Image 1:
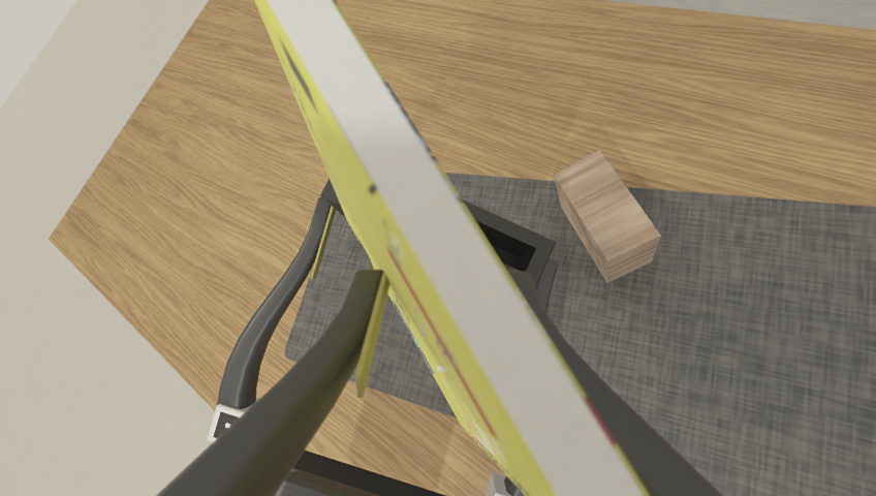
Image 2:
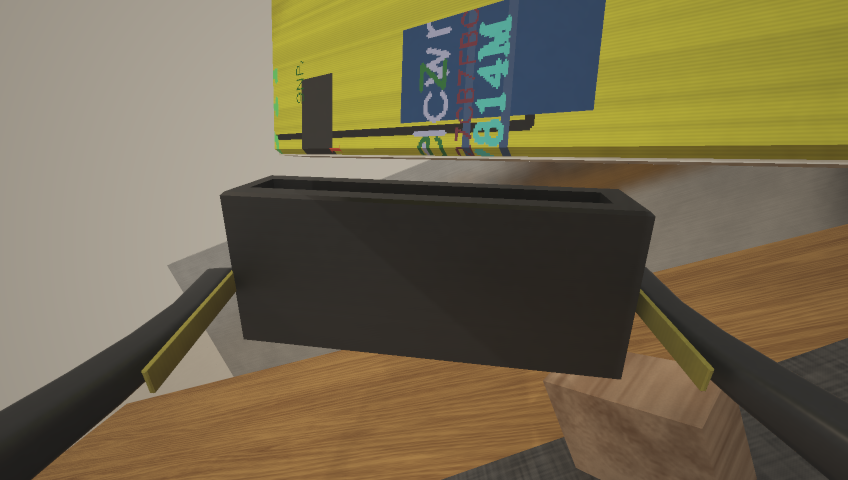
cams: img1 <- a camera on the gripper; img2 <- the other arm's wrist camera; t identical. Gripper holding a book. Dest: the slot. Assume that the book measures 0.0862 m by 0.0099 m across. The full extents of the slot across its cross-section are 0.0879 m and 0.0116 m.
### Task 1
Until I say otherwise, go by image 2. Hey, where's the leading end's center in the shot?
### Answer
(442, 158)
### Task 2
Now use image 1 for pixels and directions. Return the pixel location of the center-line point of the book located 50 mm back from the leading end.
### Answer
(413, 283)
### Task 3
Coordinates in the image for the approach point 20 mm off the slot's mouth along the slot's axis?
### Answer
(433, 205)
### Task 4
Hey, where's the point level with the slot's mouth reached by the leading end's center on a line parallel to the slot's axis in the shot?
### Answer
(414, 309)
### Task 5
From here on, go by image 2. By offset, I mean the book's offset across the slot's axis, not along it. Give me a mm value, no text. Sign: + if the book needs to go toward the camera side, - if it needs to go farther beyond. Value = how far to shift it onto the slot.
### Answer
-39.3
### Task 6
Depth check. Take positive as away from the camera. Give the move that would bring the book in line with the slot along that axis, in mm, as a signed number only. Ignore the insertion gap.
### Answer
+39.3
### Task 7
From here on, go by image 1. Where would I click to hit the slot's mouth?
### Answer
(434, 216)
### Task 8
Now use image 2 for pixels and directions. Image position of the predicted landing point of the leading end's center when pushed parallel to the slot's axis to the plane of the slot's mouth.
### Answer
(440, 242)
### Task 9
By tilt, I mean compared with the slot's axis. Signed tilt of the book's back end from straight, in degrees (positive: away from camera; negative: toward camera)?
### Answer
+9°
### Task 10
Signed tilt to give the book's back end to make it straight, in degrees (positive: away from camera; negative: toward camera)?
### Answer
-9°
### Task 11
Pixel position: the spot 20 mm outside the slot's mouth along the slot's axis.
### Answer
(424, 106)
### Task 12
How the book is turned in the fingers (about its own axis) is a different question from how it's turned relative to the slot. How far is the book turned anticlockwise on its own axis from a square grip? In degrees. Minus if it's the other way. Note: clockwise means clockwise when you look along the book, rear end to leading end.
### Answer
31
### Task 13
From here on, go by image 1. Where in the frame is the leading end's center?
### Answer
(412, 309)
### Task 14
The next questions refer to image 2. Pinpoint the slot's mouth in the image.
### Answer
(423, 189)
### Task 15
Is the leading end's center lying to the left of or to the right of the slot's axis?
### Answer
right
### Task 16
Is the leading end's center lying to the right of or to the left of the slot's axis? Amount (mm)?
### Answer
right, 3.5 mm
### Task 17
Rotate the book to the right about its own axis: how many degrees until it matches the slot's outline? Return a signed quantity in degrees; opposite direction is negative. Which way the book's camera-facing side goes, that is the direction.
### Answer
35
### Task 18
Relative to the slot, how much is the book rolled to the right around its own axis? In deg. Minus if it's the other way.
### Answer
-35
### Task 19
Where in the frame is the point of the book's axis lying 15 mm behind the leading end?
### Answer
(447, 51)
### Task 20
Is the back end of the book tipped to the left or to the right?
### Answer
right
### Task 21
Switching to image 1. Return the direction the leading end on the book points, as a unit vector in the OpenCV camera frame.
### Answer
[-0.07, 0.28, 0.96]
